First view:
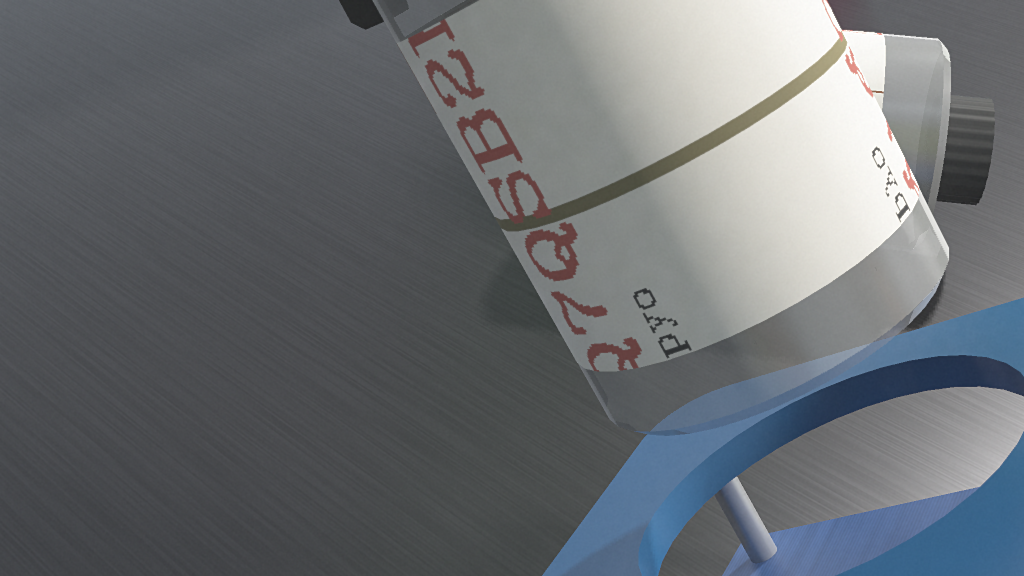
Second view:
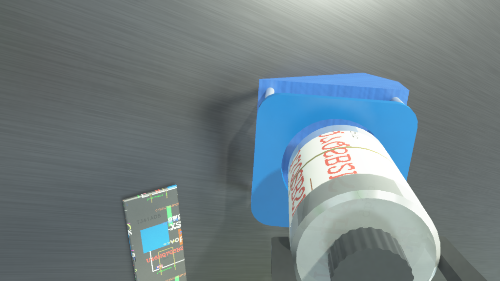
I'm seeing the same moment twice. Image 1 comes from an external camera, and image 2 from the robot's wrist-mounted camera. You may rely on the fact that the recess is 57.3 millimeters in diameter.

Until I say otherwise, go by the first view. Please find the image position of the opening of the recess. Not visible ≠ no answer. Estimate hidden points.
(825, 470)

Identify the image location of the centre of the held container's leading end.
(778, 338)

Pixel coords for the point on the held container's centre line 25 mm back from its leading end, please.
(693, 179)

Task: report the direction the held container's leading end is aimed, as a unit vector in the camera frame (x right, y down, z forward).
[0.48, 0.85, 0.20]

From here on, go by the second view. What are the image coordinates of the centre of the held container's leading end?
(337, 171)

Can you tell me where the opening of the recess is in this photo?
(333, 168)

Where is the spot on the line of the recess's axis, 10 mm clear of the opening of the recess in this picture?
(335, 175)

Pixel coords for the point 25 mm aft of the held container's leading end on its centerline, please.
(344, 193)

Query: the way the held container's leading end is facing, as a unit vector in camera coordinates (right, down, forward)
[0.07, -0.33, 0.94]

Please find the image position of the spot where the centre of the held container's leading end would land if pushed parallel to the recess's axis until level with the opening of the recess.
(333, 158)

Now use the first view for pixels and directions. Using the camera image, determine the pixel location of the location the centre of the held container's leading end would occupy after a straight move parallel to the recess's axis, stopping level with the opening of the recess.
(836, 447)

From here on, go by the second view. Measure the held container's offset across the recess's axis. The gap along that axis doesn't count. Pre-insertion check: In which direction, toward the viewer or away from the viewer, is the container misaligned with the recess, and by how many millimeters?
Toward the viewer, 6 mm

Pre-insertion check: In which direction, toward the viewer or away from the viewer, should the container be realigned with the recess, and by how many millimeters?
Away from the viewer, 6 mm

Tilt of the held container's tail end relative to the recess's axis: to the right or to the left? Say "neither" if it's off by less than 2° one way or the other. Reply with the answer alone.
neither

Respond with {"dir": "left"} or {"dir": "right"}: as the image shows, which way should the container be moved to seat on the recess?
{"dir": "left"}

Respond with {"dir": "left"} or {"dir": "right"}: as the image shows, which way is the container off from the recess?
{"dir": "right"}

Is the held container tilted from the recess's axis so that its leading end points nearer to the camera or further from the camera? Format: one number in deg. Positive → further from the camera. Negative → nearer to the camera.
-0.1

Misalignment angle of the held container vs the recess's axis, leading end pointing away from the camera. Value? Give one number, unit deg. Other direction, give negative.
-0.1

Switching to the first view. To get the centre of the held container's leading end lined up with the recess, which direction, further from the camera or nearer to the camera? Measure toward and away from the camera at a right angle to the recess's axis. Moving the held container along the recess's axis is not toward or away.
nearer

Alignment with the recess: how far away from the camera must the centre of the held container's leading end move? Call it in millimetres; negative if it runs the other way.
-5
